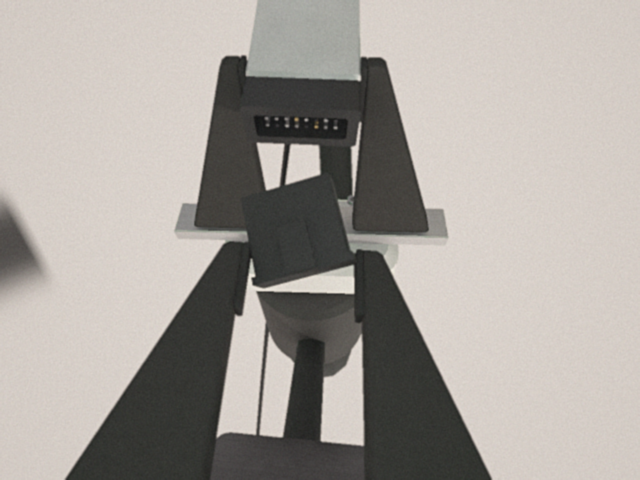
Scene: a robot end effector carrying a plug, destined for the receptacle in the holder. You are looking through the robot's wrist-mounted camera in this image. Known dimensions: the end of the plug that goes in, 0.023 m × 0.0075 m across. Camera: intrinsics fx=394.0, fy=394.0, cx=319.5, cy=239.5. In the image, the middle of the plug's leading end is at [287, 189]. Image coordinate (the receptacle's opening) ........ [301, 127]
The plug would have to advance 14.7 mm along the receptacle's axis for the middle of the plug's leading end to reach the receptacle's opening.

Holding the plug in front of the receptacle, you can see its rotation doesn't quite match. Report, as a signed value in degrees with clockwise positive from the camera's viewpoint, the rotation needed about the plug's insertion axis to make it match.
+13 degrees

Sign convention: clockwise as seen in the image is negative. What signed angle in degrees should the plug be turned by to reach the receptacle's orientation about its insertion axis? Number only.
-13

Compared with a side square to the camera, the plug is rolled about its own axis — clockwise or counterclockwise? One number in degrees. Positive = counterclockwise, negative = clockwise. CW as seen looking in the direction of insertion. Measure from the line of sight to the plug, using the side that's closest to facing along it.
+11

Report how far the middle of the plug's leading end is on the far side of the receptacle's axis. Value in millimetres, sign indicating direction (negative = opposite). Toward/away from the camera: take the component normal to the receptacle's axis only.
+6.4

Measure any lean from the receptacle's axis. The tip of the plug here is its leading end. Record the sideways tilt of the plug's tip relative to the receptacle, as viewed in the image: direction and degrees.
Left, 16°

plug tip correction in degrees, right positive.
16

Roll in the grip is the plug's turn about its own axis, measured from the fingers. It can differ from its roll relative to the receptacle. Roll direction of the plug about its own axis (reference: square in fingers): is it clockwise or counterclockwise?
counterclockwise

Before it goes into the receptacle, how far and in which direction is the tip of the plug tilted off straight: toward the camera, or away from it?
8° toward the camera

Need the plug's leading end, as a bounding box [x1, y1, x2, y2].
[239, 171, 333, 206]

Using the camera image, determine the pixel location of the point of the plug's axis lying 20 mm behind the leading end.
[304, 265]

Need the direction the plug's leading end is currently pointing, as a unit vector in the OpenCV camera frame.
[-0.22, -0.94, 0.25]

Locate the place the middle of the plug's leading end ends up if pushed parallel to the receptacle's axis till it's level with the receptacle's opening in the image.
[291, 143]
